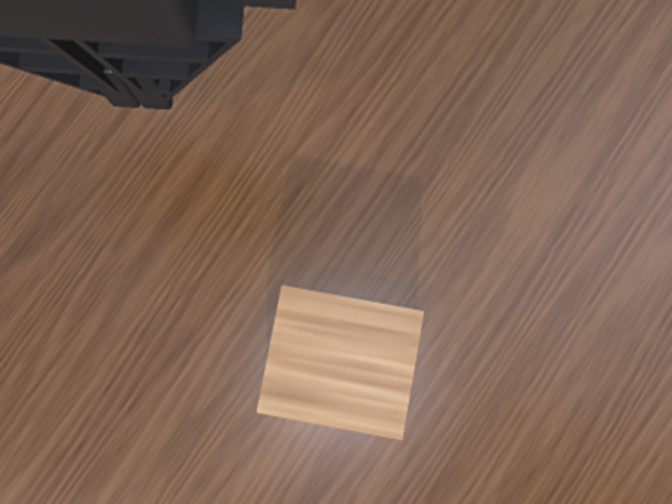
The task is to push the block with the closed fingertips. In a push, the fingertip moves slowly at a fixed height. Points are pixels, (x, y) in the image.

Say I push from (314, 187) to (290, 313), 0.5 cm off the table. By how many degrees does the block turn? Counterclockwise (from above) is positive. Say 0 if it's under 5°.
13
